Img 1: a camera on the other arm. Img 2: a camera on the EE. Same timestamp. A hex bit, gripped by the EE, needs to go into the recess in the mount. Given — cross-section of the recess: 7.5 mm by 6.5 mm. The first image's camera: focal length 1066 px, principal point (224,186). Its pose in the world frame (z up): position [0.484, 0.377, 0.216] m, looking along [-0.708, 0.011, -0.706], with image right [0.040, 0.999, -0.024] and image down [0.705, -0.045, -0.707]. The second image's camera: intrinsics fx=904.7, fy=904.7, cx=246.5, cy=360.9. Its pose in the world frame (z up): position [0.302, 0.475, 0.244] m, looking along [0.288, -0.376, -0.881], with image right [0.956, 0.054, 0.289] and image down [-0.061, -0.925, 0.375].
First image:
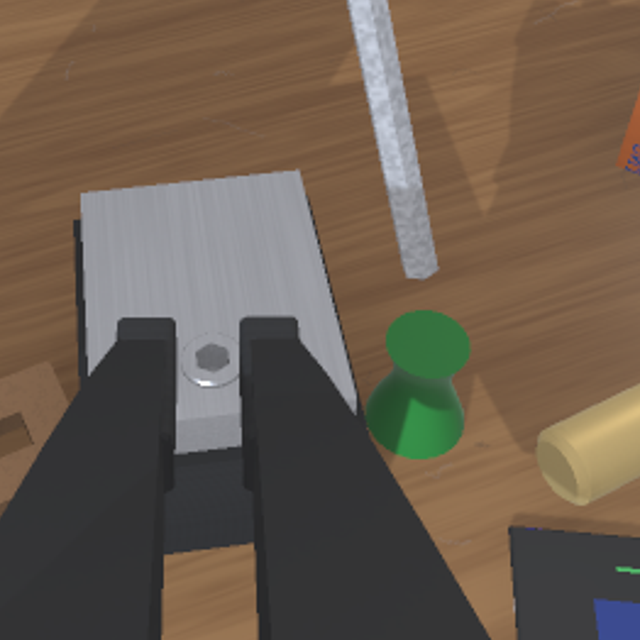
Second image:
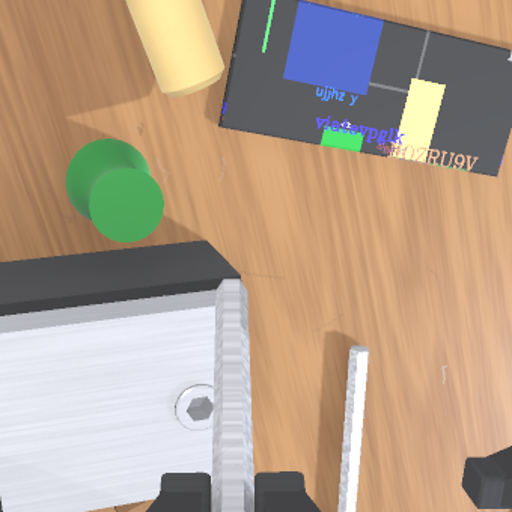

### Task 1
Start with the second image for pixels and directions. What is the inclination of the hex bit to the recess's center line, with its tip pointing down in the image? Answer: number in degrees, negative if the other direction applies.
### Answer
-12

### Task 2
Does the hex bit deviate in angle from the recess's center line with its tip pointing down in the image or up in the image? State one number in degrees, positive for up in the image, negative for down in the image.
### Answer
12

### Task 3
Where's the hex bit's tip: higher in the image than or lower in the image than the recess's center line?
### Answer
Higher

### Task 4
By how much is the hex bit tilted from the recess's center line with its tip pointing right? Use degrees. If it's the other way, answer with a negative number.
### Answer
15

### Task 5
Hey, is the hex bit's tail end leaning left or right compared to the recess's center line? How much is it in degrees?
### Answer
Left, 15°

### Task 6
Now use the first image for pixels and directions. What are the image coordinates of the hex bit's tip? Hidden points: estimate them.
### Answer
(420,270)

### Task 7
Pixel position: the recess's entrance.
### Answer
(212,357)

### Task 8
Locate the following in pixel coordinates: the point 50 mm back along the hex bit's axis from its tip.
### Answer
(371,24)

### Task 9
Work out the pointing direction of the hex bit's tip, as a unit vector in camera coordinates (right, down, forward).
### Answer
[0.25, 0.84, 0.49]

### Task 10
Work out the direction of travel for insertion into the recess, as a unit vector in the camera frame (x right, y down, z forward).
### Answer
[0.02, 0.71, 0.71]

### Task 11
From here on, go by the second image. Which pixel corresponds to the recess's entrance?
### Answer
(200,408)

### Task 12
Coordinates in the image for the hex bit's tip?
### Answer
(231,290)

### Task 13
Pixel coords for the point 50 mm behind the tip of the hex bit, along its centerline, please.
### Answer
(232,437)

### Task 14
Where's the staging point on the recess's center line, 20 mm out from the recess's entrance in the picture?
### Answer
(221,444)

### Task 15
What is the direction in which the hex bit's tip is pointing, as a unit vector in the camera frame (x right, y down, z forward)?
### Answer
[-0.02, -0.57, 0.82]

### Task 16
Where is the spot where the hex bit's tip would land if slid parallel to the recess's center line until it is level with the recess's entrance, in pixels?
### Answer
(204,260)

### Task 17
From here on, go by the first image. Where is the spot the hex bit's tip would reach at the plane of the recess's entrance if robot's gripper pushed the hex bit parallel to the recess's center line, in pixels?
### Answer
(408,346)

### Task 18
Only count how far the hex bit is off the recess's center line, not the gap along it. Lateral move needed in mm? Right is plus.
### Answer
-39.0 mm
